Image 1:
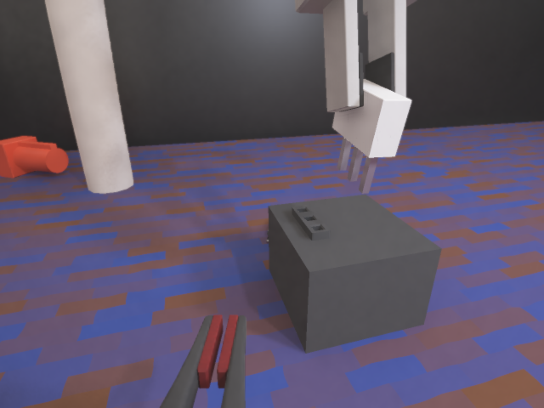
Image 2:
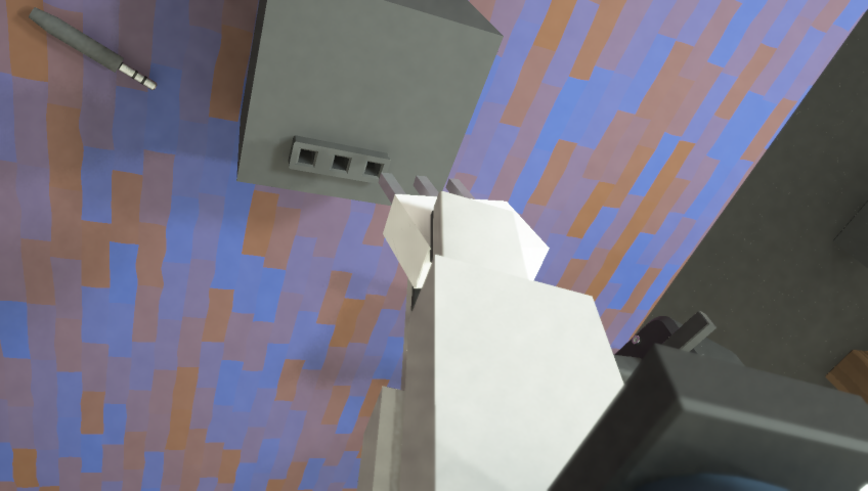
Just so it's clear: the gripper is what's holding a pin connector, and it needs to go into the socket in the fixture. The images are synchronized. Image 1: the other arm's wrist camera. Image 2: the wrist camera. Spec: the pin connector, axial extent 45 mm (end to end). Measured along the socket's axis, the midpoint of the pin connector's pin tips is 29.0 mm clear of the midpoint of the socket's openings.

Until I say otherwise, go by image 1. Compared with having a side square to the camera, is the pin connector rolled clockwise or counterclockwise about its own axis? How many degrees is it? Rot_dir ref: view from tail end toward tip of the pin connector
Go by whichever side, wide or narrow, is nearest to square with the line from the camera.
33° counterclockwise

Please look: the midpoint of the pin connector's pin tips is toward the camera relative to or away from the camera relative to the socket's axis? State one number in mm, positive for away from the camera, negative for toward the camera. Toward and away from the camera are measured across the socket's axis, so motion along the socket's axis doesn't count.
-11

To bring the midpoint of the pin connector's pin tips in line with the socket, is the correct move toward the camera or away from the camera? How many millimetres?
11 mm away

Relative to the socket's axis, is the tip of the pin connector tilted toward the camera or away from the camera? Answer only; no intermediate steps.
away

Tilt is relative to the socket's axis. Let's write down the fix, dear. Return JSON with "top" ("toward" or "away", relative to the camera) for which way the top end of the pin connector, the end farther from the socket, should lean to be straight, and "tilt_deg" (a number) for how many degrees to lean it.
{"top": "away", "tilt_deg": 7}

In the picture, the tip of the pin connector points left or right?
left

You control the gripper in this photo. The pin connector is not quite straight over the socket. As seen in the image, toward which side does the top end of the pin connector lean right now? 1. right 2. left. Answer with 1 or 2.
1

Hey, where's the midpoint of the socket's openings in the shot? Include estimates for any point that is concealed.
(309,217)

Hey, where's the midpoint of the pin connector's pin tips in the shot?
(351,179)

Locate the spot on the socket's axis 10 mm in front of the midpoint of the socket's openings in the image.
(310,202)

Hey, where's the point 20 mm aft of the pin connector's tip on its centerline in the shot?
(360,142)

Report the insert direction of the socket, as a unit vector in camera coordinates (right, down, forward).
[0.00, 0.92, 0.40]

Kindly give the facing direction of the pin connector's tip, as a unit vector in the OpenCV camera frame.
[-0.09, 0.85, 0.52]

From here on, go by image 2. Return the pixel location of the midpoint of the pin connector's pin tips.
(419,180)

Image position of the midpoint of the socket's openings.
(340,164)

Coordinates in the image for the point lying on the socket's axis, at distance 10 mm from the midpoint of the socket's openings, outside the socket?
(343,178)

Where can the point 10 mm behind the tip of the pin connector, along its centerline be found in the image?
(431,197)

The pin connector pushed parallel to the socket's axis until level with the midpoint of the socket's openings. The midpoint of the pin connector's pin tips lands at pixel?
(402,138)

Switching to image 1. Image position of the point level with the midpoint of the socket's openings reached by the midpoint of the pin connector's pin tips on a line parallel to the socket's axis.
(347,229)

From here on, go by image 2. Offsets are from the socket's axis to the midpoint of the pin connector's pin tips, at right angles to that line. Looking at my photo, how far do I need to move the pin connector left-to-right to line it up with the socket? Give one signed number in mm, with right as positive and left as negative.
-24 mm
